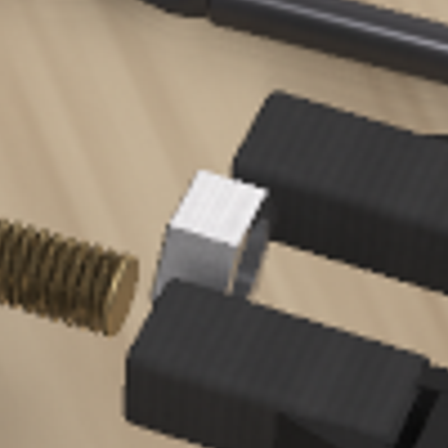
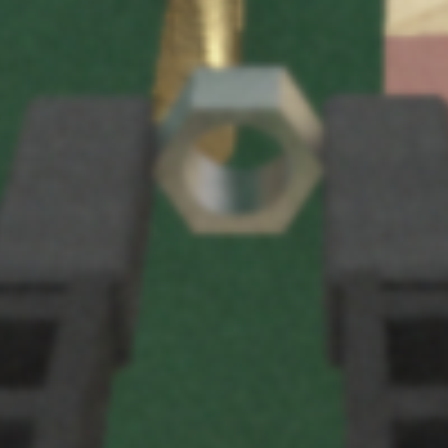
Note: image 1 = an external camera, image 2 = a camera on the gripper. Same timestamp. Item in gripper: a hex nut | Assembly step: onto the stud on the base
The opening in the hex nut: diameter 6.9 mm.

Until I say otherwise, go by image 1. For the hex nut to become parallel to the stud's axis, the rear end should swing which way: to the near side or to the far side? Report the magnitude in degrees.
0°
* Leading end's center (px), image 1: (177, 245)
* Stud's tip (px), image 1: (124, 297)
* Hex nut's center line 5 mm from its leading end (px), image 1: (246, 267)
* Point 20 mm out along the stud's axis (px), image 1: (405, 380)
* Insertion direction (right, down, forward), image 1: [-0.95, -0.26, 0.17]
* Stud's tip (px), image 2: (191, 140)
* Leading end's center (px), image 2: (240, 126)
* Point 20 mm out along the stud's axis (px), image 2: (173, 333)
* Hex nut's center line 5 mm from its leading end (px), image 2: (237, 170)
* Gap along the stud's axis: 2.4 mm
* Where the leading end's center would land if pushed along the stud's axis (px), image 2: (241, 107)
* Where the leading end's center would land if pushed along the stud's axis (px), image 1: (144, 235)
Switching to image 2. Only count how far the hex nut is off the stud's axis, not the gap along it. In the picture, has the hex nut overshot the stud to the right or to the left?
It has overshot to the right.
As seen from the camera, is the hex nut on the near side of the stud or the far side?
near
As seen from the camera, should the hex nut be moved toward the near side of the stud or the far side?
far
